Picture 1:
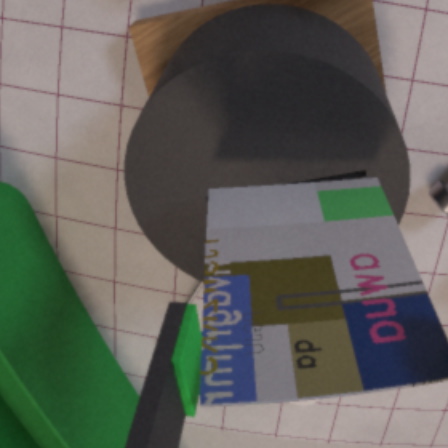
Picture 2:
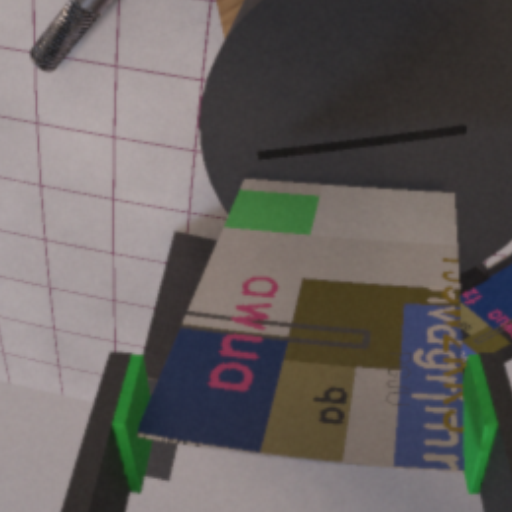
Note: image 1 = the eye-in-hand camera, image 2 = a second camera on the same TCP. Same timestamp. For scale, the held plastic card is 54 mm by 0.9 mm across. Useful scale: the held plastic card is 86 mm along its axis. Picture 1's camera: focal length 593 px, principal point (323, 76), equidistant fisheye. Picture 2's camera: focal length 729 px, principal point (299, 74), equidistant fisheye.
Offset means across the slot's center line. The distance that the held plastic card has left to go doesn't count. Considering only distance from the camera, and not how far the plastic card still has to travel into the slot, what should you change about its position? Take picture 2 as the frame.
Move it closer to the camera

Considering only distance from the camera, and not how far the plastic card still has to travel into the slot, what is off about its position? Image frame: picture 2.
It is too far from the camera

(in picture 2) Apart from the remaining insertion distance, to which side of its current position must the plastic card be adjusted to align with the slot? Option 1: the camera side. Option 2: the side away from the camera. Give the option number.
1

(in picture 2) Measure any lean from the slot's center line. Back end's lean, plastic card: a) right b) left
b

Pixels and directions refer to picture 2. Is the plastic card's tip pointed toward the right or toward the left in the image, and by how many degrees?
Toward the right, 4.9°

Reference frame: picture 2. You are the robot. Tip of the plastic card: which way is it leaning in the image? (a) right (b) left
a

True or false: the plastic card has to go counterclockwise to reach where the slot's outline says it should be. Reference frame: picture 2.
True.

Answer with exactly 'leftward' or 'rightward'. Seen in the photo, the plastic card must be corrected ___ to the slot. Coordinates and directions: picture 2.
rightward

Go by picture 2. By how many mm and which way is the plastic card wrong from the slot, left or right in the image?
3.3 mm left
